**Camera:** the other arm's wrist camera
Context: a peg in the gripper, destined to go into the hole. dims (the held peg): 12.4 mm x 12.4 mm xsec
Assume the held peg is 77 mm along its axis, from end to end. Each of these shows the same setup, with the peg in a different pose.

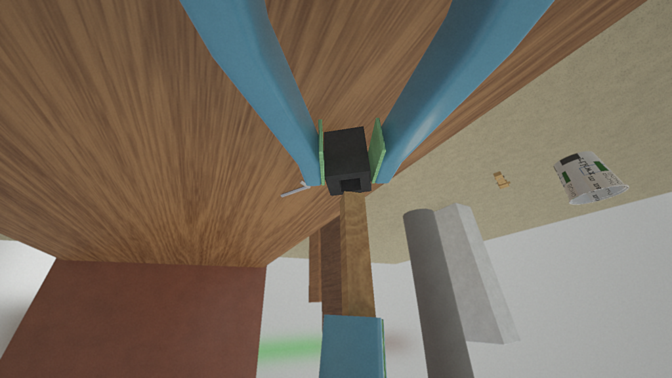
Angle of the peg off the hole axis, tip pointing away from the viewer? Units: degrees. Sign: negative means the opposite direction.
-2

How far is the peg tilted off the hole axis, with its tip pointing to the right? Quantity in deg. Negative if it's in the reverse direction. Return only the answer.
2

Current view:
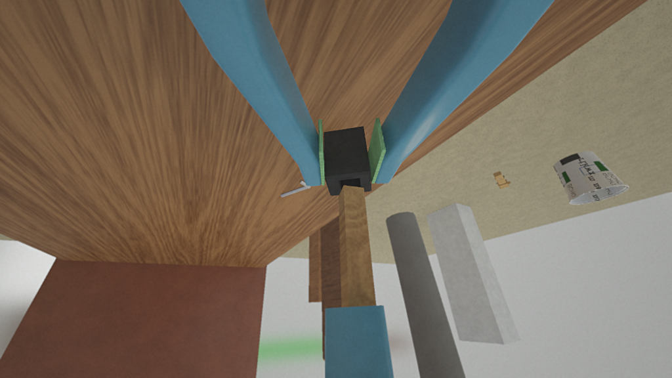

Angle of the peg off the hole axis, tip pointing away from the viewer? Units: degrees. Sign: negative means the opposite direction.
0

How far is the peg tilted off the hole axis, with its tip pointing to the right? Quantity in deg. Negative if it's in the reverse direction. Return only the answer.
1

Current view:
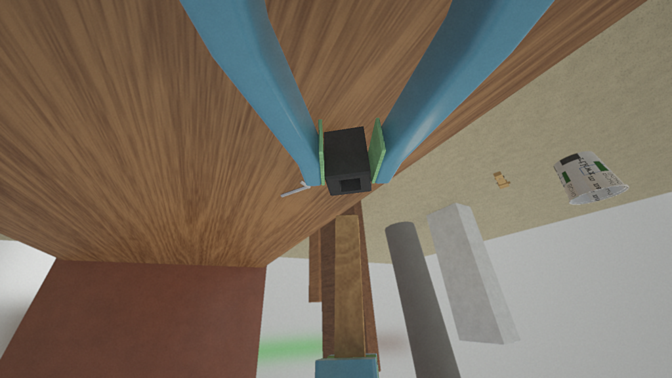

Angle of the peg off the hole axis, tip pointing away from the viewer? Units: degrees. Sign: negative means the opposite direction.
-2

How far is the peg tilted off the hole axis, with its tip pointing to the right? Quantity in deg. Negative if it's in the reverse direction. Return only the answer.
3

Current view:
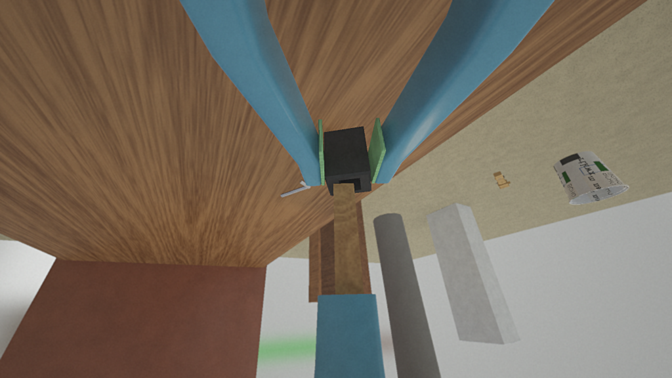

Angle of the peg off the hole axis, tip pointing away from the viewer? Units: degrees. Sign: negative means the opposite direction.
4

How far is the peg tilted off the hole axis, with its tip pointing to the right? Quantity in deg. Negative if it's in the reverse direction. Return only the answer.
0

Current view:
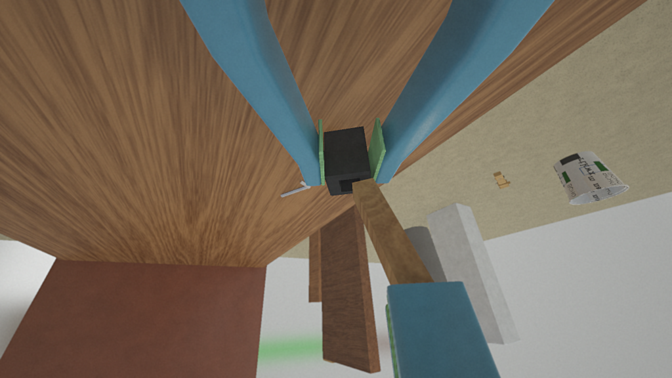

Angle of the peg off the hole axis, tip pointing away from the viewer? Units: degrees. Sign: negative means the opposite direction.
13

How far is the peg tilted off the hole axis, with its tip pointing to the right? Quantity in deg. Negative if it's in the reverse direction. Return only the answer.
-13

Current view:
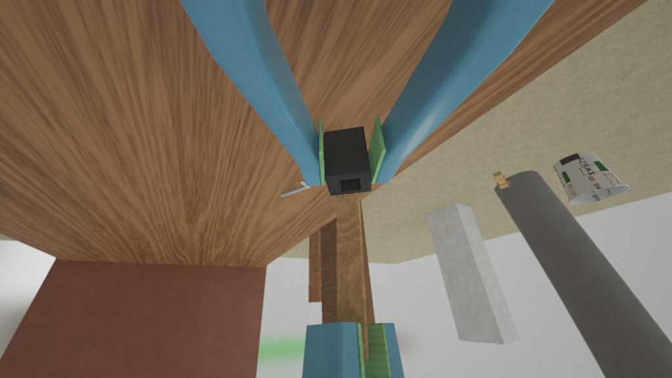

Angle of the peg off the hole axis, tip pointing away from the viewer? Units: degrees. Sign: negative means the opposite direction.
-6

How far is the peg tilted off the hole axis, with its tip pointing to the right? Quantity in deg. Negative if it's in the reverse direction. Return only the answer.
2

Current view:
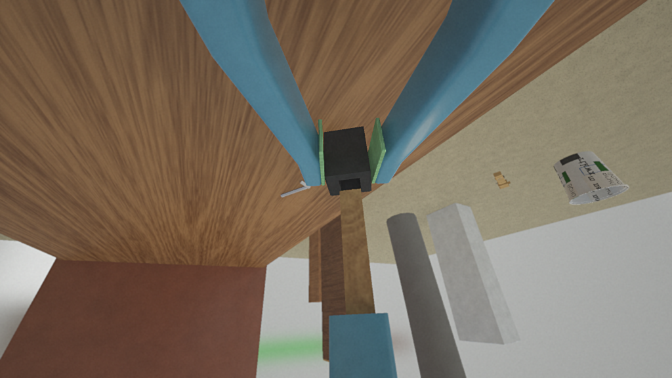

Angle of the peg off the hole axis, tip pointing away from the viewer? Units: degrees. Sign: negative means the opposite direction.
0

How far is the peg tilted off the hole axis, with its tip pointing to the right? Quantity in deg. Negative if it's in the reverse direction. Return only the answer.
0

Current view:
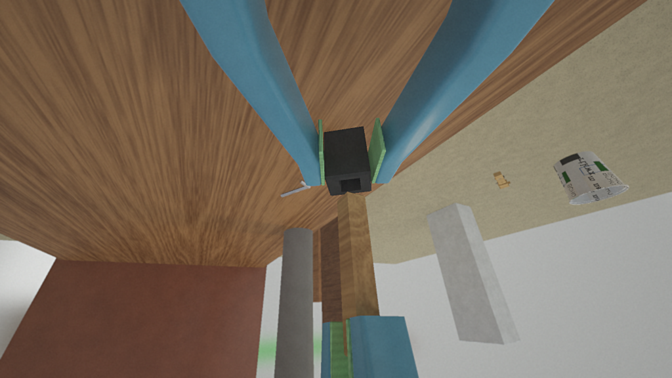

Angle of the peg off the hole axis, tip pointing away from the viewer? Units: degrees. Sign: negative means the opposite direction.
-2
